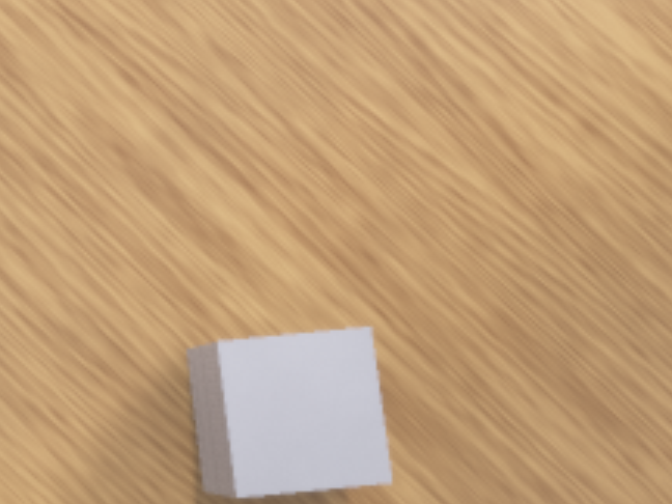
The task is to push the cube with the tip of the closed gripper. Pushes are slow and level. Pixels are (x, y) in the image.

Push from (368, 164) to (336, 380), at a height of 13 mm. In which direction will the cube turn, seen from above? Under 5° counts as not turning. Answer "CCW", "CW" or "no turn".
CW
